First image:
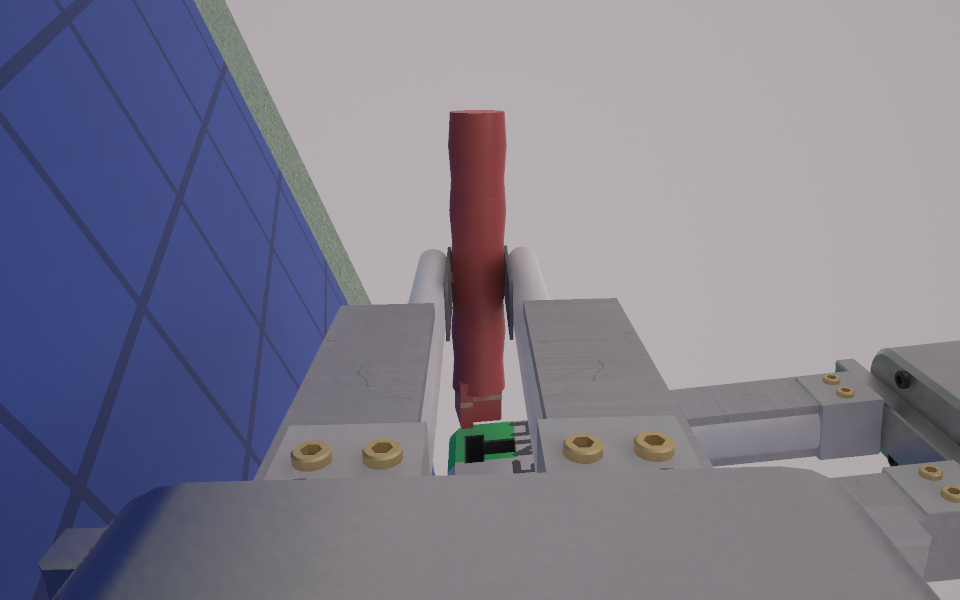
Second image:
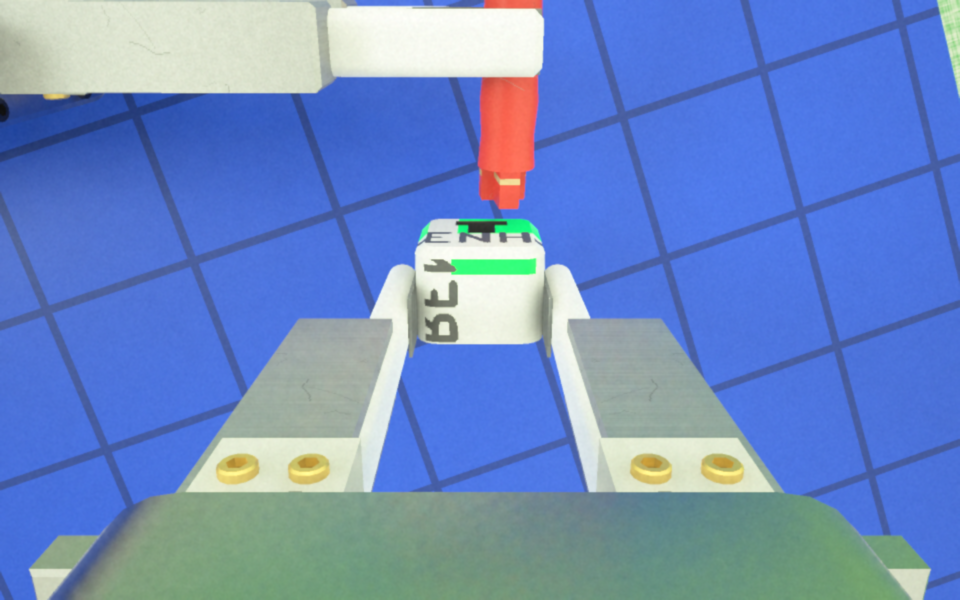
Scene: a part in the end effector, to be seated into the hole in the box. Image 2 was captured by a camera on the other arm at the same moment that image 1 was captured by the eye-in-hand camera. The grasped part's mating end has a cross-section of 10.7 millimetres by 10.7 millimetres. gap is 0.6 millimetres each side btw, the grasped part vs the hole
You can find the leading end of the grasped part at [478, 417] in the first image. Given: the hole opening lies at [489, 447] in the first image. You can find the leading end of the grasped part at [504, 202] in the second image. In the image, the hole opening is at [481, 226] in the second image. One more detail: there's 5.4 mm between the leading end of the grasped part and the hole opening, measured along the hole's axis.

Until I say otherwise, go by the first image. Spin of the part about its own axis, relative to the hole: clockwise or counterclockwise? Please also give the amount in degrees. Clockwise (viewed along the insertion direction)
counterclockwise, 9.1°
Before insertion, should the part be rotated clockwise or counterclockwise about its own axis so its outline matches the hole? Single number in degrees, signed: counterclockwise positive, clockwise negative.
-9.1
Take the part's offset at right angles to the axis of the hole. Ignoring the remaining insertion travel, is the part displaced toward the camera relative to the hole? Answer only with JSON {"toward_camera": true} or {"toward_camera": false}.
{"toward_camera": false}
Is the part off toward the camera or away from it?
away
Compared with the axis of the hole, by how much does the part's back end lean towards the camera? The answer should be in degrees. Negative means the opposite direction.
-1.5
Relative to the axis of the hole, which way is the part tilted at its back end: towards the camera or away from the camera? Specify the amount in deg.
away, 1.5°
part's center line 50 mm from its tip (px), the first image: [477, 223]
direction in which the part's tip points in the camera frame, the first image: [0.00, 0.95, 0.31]
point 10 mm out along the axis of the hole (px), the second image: [481, 184]
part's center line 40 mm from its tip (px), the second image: [512, 23]
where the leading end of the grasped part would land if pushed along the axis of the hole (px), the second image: [504, 224]
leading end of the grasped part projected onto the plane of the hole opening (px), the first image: [481, 436]
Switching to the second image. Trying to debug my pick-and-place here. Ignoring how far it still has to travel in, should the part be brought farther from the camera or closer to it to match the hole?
Closer
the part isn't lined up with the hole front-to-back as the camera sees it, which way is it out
back, away from the camera
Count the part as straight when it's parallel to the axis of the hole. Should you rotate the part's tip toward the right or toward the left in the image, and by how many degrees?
Toward the right, 1.8°
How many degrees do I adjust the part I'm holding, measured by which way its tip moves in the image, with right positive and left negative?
1.8°
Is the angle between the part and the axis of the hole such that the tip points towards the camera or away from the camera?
away
